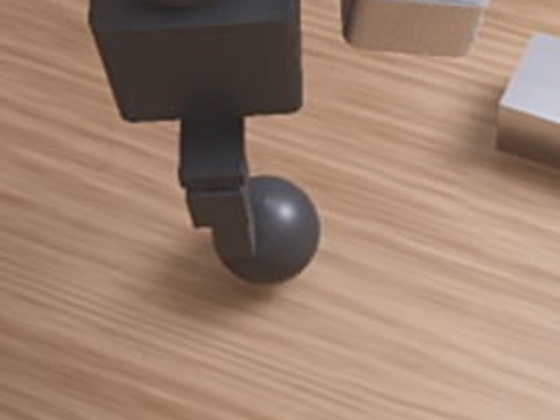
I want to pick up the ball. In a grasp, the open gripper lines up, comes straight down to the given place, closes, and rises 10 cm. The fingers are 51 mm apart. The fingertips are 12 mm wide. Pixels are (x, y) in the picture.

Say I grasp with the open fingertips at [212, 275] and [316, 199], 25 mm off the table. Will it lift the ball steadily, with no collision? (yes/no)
yes
